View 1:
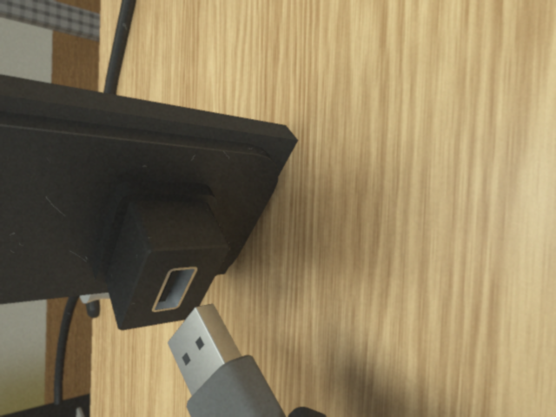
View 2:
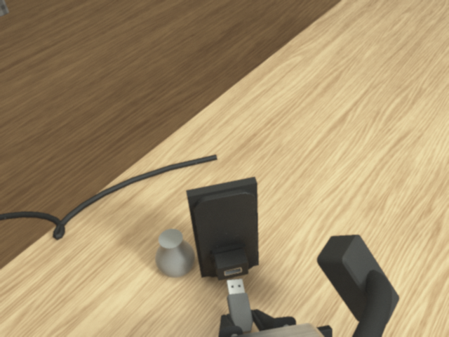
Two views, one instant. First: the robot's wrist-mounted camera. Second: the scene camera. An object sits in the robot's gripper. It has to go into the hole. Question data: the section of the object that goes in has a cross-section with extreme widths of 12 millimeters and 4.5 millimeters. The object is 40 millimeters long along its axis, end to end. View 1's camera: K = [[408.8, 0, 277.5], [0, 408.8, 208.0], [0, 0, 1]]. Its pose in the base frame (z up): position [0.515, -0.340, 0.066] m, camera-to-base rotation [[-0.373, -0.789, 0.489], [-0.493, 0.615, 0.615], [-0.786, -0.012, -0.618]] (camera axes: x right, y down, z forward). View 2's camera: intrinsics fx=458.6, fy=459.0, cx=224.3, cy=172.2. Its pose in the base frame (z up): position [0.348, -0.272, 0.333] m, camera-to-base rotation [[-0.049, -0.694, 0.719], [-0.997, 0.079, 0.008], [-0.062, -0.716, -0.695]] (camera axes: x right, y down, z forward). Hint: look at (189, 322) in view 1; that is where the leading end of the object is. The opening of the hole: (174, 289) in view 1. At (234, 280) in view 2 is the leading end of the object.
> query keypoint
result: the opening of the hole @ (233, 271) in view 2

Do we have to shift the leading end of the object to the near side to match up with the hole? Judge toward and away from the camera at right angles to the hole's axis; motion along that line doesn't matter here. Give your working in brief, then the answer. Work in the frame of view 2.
View 2: tip at (234, 280), hole at (233, 271)
View 1: tip at (189, 322), hole at (174, 289)
Let g be the gap along the axis, d the offset away from view 2's camera, and s the offset to the right in view 2
s ≈ -1.0 mm
In view 2 it looks 6.8 mm out along the axis: 0.84 g + 0.55 d = 6.8
In view 1 it looks 0.5 mm across the axis (right is positive): 0.92 d + 0.39 s = 0.5
Solving: g = 7.5 mm, d = 1.0 mm
Final answer: Yes

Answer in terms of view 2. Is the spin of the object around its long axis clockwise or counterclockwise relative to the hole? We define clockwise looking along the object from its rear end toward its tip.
Clockwise

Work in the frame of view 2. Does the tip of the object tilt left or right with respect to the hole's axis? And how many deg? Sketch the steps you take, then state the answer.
Tip at (234, 280)
30 mm back along its center line: (241, 318)
If it were straight, that would be at (243, 315)
The difference has a component of 3.0 px left
At about 1.39 px/mm, that's 3.0 / 1.39 = 2.2 mm
Its rear end leans asin(2.2 / 30) = 4° that way, so its tip points right
Final answer: Right, 4°

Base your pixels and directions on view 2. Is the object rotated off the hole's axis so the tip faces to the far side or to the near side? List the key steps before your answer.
Tip at (234, 280)
30 mm back along its center line: (241, 318)
If it were straight, that would be at (243, 315)
The difference has a component of 2.5 px to the far side
At about 0.68 px/mm, that's 2.5 / 0.68 = 3.7 mm
Its rear end leans asin(3.7 / 30) = 7° that way, so its tip points to the near side
Final answer: Near side

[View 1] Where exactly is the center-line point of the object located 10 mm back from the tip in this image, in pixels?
(212, 369)

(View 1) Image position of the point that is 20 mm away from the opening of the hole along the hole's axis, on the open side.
(208, 381)

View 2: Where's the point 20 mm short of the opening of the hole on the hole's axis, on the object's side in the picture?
(239, 293)

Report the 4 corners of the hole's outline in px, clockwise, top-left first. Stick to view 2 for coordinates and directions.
(224, 271), (240, 267), (240, 271), (225, 275)

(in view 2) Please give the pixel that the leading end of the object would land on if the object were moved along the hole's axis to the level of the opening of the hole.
(231, 272)

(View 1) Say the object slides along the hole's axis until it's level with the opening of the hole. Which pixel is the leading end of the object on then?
(177, 291)
